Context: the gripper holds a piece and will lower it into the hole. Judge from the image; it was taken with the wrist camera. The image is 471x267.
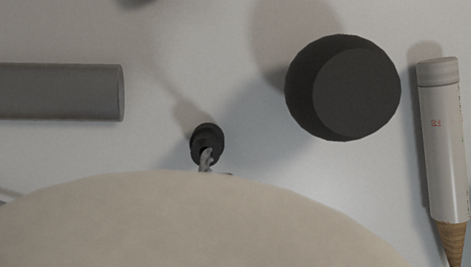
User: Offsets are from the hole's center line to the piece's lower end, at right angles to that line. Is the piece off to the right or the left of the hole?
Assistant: It's off to the right.

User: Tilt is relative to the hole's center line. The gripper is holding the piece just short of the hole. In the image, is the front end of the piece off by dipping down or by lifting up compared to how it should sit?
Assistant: up

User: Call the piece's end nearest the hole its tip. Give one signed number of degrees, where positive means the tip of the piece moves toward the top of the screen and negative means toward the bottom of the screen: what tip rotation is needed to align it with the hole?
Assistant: -3

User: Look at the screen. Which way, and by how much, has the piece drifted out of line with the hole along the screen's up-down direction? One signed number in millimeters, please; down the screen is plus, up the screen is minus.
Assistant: -1.9 mm
